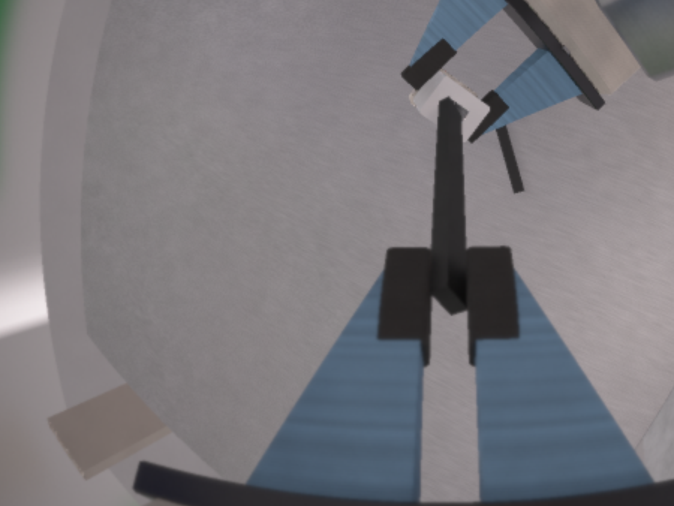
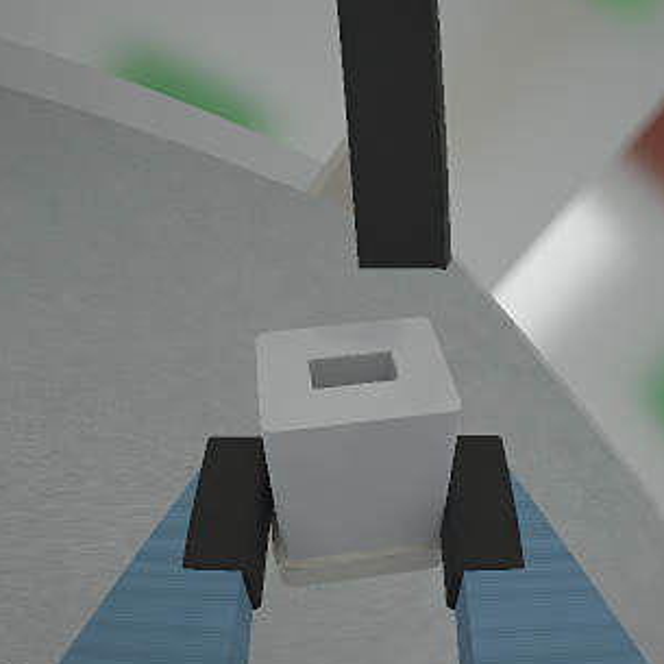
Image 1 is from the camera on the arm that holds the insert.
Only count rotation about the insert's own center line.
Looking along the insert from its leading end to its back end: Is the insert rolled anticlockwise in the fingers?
No

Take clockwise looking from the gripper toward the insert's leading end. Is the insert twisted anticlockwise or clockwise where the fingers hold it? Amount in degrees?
Anticlockwise, 28 deg
